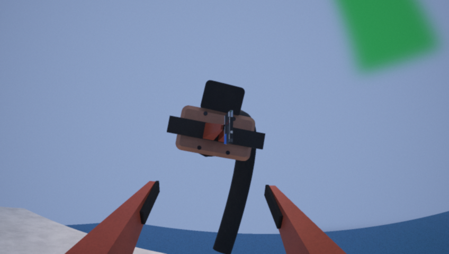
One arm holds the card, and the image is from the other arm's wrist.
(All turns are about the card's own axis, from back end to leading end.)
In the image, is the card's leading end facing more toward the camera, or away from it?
Toward
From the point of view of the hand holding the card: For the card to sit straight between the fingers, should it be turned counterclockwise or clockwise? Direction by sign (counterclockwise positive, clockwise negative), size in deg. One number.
+9
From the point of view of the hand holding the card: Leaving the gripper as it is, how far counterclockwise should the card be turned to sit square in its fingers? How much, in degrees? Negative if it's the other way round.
+9
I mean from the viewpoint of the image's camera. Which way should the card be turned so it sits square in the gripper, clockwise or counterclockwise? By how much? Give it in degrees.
Clockwise, 9°
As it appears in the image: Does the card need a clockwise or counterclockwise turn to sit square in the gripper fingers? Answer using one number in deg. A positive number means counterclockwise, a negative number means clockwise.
-9
